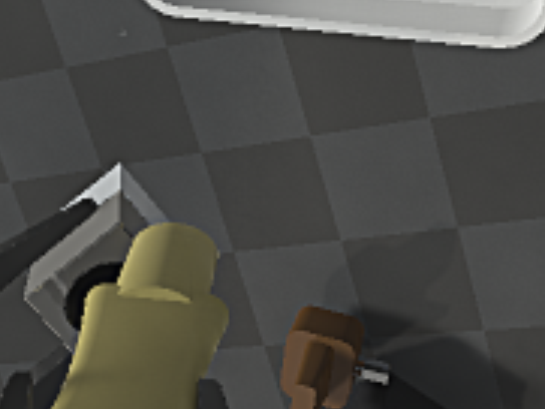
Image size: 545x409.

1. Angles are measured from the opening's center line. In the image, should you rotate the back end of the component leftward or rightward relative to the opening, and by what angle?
Rightward, 9.7°
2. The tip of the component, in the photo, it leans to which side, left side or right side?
right
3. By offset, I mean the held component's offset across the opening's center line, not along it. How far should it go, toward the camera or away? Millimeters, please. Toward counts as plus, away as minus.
-10.2 mm
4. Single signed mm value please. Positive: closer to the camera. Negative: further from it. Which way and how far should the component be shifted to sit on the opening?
-10.2
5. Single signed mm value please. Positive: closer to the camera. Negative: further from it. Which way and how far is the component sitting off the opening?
10.2
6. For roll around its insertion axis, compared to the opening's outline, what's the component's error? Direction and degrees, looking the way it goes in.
Clockwise 41.6°
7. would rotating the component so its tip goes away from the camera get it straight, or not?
yes
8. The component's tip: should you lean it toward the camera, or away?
away
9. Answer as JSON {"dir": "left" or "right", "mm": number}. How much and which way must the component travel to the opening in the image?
{"dir": "left", "mm": 12.5}
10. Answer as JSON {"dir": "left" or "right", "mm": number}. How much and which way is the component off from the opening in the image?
{"dir": "right", "mm": 12.5}
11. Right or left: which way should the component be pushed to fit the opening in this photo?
It should be pushed to the left.
